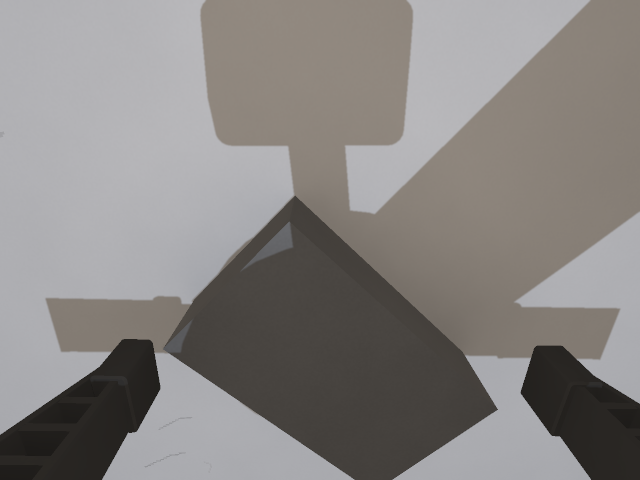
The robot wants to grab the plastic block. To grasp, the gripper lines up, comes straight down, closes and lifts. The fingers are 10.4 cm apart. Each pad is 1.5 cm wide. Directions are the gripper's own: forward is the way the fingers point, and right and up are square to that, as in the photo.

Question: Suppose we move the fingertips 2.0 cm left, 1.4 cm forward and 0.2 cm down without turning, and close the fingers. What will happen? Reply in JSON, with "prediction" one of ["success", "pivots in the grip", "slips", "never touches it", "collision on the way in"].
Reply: {"prediction": "collision on the way in"}

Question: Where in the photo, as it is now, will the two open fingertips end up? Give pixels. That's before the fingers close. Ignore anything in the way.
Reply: (113, 337) and (439, 342)

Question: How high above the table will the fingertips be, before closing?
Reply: 0.9 cm
